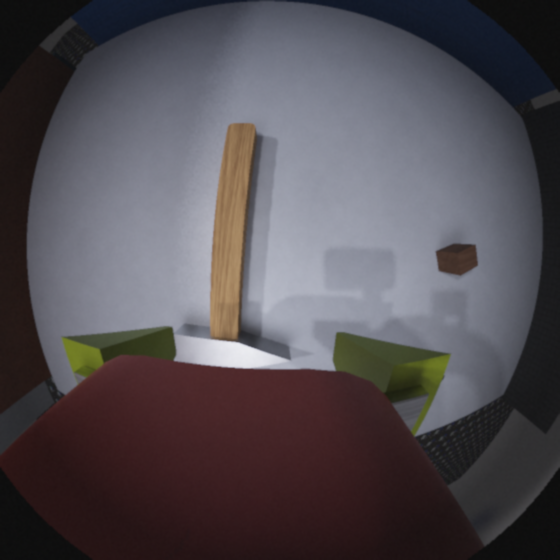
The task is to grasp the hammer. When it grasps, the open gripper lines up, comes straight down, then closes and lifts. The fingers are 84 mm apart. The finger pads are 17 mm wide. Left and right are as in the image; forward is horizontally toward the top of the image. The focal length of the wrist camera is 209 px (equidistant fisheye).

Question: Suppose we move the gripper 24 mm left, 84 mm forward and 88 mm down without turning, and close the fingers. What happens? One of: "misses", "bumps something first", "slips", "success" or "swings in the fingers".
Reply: swings in the fingers
